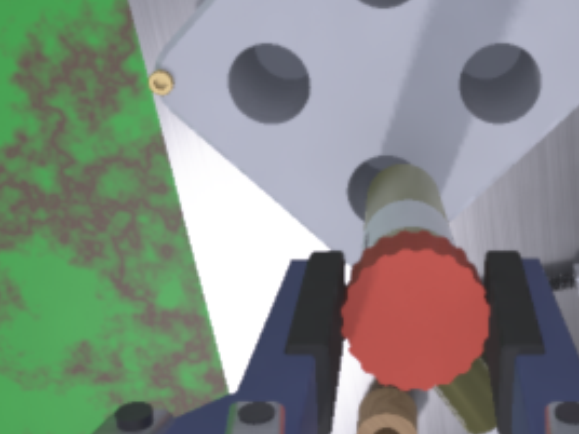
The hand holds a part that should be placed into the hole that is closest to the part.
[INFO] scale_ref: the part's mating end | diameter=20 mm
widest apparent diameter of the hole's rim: 78 px
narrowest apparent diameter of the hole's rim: 73 px
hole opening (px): (386, 192)
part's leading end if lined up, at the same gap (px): (386, 197)
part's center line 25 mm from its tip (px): (405, 217)
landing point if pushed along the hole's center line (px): (403, 193)
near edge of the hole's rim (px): (387, 155)
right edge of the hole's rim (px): (425, 193)
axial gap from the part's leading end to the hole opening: 4.1 mm
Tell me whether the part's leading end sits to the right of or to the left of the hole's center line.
right
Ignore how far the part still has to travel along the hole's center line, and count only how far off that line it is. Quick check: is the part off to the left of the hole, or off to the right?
It's off to the right.
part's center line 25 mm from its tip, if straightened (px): (402, 235)
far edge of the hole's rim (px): (385, 228)
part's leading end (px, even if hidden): (403, 199)
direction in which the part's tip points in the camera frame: [-0.03, -0.26, 0.96]
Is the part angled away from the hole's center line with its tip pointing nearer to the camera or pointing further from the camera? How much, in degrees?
further, 10.6°
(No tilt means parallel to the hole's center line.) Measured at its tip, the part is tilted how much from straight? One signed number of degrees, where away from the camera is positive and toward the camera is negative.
+10.6°
